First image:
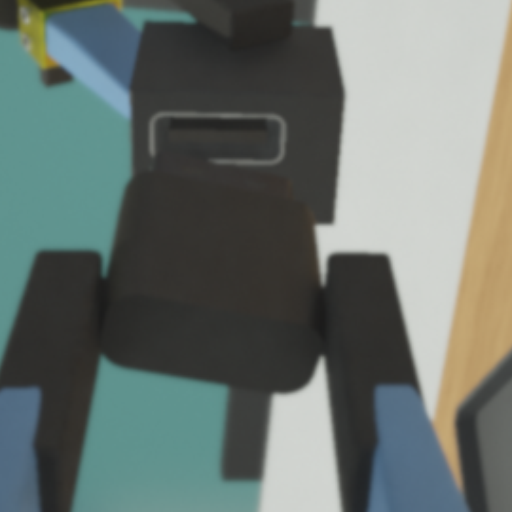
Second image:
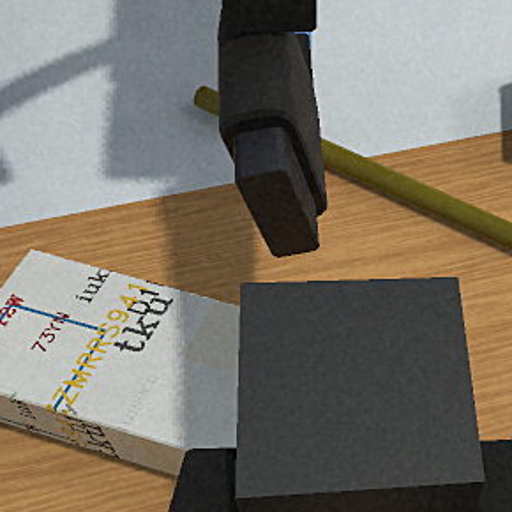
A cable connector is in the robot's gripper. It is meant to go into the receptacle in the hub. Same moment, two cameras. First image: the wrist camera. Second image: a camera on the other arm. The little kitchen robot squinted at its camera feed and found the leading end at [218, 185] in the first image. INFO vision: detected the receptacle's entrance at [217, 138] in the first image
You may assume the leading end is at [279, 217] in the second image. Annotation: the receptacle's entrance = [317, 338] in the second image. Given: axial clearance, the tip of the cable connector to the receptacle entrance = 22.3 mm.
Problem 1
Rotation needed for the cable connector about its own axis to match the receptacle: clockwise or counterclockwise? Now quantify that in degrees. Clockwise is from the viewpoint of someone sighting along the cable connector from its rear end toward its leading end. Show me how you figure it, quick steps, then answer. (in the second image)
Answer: Across its leading end, its midline runs from [254, 221] to [305, 212]
Matched to the receptacle, that would run from [253, 218] to [305, 215]
So it's rolled about 13° clockwise
Final answer: 13 degrees counterclockwise
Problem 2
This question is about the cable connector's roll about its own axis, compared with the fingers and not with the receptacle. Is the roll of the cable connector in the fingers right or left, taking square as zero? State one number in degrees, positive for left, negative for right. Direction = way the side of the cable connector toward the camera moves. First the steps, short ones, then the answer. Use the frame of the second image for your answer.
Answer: Across its leading end, its midline runs from [254, 221] to [305, 212]
Square in the fingers, that would run from [253, 218] to [305, 215]
So it's rolled about 13° left
Final answer: +13
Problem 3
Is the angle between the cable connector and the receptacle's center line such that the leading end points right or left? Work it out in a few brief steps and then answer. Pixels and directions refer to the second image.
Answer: Leading end at [279, 217]
30 mm back along its center line: [271, 79]
If it were straight, that would be at [279, 79]
The difference has a component of 7.8 px left
At about 5.94 px/mm, that's 7.8 / 5.94 = 1.3 mm
Its rear end leans asin(1.3 / 30) = 2° that way, so its leading end points right
Final answer: Right
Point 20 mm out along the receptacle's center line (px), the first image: [215, 204]
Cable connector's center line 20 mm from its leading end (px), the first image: [215, 264]
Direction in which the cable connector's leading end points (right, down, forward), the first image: [-0.08, -0.41, 0.91]
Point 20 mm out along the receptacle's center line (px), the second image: [313, 226]
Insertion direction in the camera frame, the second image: [0.12, 0.83, -0.54]
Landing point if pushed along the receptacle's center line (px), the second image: [280, 341]
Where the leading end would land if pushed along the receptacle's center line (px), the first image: [221, 113]
